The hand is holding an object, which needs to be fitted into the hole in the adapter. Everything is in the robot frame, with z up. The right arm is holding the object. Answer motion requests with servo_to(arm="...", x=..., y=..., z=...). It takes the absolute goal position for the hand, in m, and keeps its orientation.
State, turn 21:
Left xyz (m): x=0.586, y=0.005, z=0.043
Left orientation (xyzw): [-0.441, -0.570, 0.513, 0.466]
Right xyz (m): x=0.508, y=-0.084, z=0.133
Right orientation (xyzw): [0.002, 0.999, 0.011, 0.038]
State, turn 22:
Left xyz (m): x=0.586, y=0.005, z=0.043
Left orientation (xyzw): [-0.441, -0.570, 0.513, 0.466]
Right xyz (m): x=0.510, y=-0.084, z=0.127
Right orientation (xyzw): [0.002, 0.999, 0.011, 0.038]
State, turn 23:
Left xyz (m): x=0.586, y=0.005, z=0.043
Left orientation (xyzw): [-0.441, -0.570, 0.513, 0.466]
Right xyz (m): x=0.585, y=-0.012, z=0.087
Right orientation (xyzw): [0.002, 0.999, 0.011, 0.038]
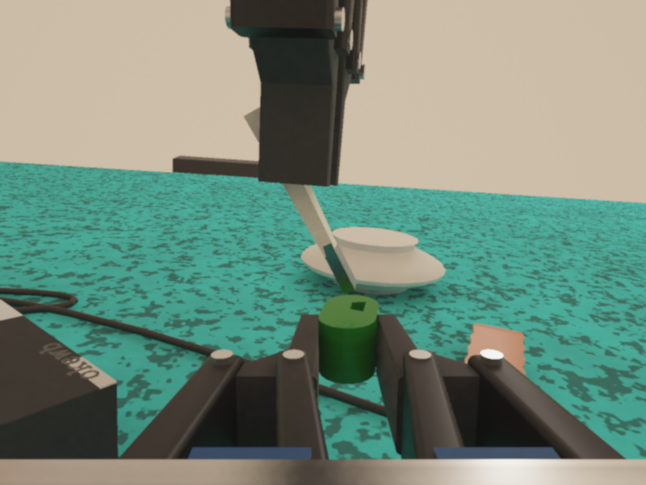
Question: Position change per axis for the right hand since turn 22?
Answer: x=0.075, y=0.072, z=-0.040
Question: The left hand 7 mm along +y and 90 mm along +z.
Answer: servo_to(arm="left", x=0.586, y=0.012, z=0.133)
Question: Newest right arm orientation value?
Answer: [0.002, 0.999, 0.011, 0.038]
